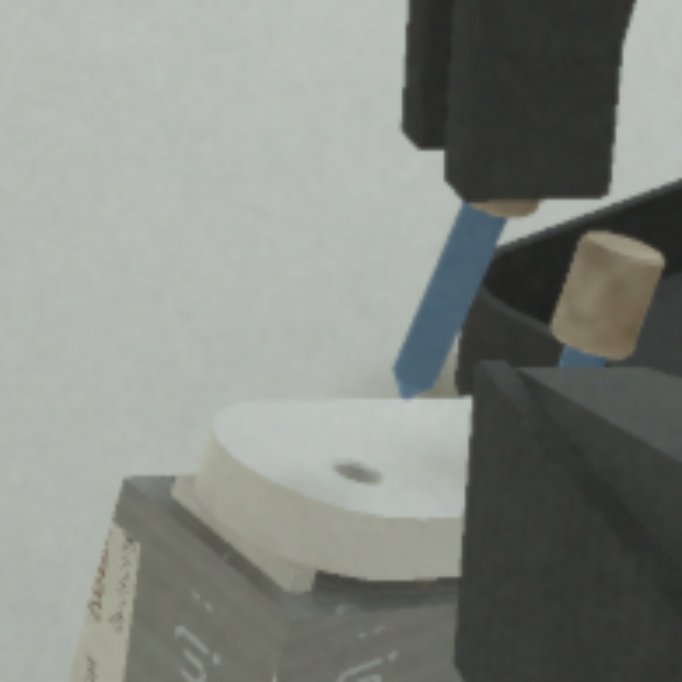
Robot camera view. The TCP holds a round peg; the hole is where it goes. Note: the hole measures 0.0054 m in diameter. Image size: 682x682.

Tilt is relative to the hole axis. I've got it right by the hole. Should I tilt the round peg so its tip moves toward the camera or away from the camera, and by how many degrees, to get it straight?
Tip toward the camera, 11.9°

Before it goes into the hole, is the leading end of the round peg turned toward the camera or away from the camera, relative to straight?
away

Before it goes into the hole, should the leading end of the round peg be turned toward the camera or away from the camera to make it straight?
toward

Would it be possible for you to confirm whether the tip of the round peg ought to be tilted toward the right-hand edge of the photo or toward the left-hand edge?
It ought to be tilted toward the right-hand edge.

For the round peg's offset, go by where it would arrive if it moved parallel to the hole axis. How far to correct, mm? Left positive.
2.5 mm

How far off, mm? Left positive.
-2.5 mm

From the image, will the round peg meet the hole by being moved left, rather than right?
Yes
